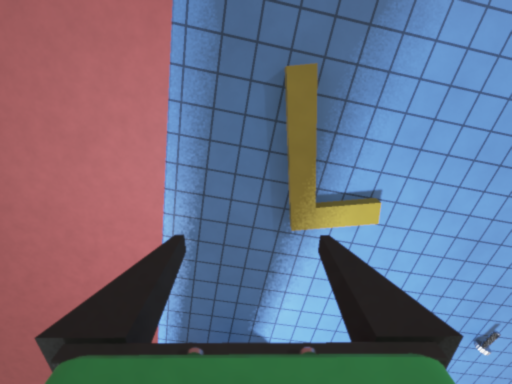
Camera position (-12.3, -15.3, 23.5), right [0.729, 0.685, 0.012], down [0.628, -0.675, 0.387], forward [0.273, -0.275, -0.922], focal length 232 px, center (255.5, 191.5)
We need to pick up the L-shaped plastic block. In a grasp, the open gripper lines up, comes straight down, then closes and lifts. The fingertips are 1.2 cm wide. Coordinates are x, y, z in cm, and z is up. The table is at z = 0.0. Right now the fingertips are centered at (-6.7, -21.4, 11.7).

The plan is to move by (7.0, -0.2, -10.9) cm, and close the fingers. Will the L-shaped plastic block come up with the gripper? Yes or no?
No
